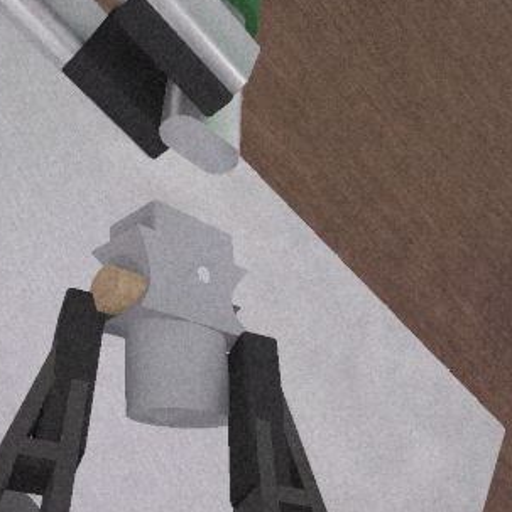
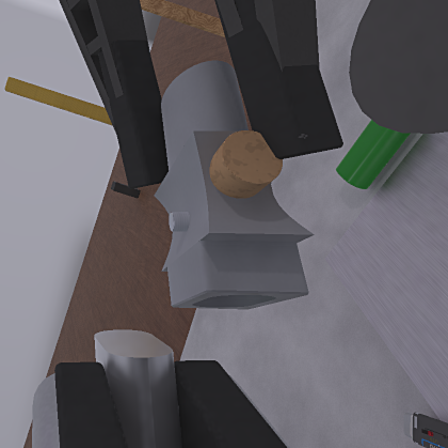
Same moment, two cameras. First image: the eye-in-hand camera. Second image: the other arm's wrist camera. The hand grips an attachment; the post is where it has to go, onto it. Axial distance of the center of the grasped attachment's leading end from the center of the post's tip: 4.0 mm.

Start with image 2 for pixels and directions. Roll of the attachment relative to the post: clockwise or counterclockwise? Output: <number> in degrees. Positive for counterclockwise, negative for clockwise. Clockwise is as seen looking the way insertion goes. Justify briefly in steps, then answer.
Across its leading end, its midline runs from (186,300) to (276,303)
Matched to the post, that would run from (187,300) to (274,303)
So it's rolled about 5° clockwise
=> -5
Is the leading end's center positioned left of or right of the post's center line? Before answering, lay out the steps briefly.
Leading end at (231,301), post at (130,341)
Gap along the axis ≈ 4.0 mm
Pushed straight on, it lands at (234,324)
Its miss has a component of 105.4 px right
Scale that way ≈ 5.84 px/mm
Offset = 105.4 / 5.84 = 18.0 mm
=> right
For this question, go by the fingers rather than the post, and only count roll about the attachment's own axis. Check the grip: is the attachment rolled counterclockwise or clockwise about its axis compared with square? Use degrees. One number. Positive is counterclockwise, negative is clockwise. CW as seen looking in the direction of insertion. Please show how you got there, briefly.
Across its leading end, its midline runs from (186,300) to (276,303)
Square in the fingers, that would run from (196,298) to (263,305)
So it's rolled about 27° clockwise
=> -27
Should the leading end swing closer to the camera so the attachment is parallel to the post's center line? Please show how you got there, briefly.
If it were straight, the attachment would be seen about 83° from end-on
It's seen about 96° from end-on
Its tail end leans 96 - 83 = 13° farther from the camera, so its leading end points closer to the camera
=> no
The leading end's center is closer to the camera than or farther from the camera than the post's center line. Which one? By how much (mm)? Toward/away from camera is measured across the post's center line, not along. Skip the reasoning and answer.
farther, 18.3 mm
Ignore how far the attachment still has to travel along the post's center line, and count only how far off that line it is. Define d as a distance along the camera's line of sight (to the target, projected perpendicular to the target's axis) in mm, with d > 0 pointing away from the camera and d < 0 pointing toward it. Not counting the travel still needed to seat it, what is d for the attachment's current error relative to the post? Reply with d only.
18.3
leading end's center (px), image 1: (172,231)
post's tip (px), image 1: (200,146)
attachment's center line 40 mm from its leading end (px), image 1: (179,385)
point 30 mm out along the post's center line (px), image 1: (190,250)
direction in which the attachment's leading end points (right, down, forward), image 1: [-0.06, -0.91, 0.42]
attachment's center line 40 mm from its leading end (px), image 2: (201,122)
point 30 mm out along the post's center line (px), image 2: (116,163)
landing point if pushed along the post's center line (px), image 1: (173,219)
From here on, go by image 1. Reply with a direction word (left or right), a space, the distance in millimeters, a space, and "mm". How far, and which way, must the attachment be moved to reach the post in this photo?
right 4.4 mm
